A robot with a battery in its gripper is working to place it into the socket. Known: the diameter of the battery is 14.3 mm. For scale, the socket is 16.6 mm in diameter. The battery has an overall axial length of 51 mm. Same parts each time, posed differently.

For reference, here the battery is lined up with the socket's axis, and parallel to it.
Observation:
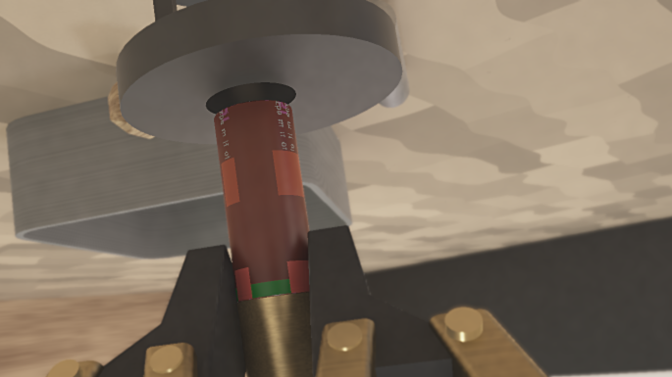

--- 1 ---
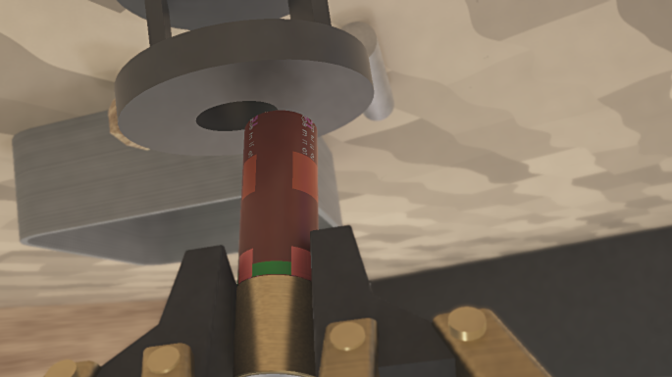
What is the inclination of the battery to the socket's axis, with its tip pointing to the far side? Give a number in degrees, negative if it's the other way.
18
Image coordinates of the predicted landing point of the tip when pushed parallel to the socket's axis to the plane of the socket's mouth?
(277,108)
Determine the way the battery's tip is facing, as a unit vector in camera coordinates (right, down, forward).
[0.03, -0.90, 0.44]

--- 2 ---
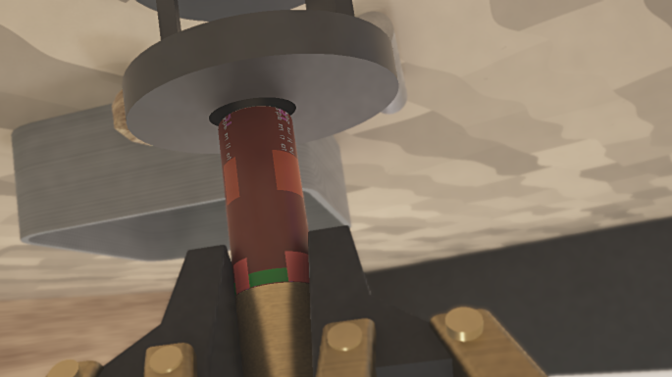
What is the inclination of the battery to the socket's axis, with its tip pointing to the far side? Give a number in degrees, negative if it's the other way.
12
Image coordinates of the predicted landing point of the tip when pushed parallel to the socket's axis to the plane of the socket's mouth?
(254,117)
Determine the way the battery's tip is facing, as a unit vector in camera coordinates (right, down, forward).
[-0.11, -0.94, 0.33]

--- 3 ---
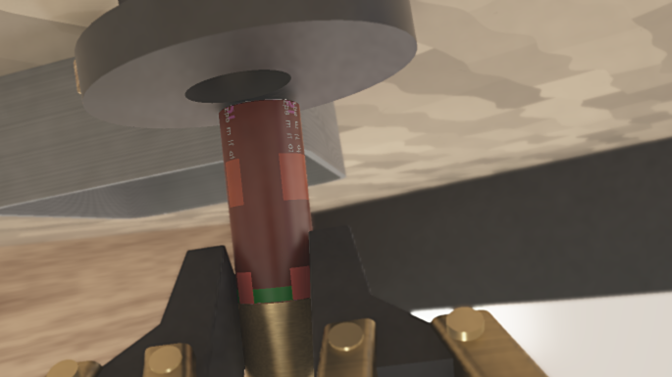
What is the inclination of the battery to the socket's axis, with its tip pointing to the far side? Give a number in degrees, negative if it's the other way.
0
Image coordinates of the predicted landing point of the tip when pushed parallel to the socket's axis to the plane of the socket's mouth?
(258,105)
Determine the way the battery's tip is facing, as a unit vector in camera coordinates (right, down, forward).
[-0.10, -0.99, 0.01]

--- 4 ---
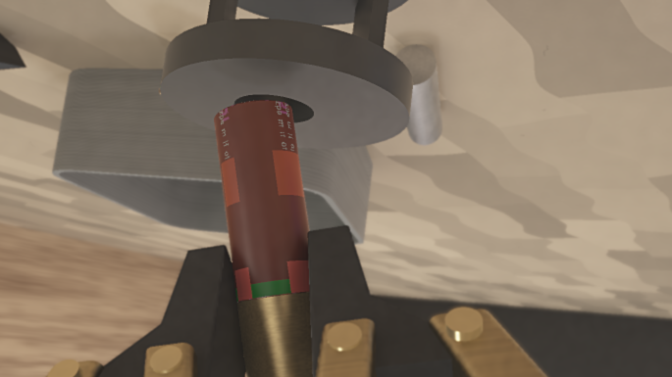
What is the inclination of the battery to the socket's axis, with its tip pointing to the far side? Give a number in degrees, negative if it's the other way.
1
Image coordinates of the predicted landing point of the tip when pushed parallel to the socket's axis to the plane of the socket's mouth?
(257,80)
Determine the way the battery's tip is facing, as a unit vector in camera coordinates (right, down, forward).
[-0.13, -0.98, 0.13]

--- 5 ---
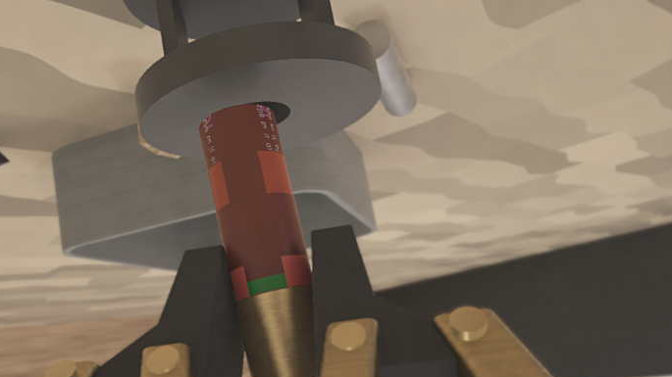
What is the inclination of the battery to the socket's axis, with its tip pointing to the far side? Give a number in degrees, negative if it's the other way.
3
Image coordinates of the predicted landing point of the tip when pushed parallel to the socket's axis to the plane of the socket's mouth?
(231,92)
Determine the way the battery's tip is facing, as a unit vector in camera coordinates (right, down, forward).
[-0.21, -0.95, 0.22]

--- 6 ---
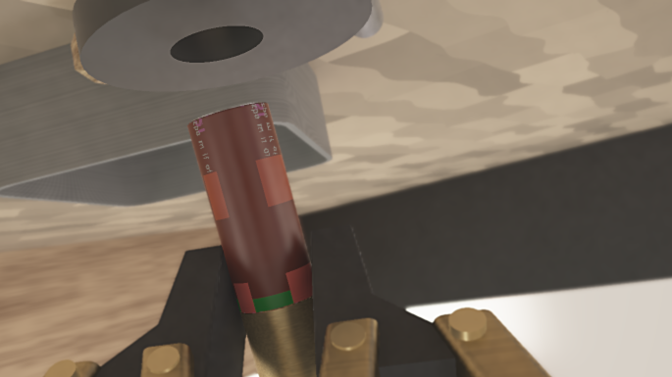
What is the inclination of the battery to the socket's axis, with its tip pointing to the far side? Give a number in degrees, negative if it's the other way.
-7
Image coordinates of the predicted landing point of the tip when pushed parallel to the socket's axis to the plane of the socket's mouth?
(212,41)
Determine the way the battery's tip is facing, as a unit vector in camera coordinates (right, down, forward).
[-0.26, -0.96, -0.10]

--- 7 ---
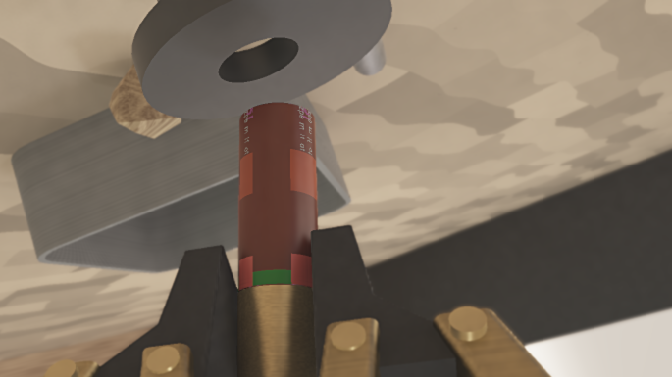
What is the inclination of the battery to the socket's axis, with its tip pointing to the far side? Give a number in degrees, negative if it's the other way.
10
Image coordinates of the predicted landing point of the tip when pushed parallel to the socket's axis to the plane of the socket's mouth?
(255,56)
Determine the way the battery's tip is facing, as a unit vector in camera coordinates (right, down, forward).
[0.00, -0.96, 0.29]
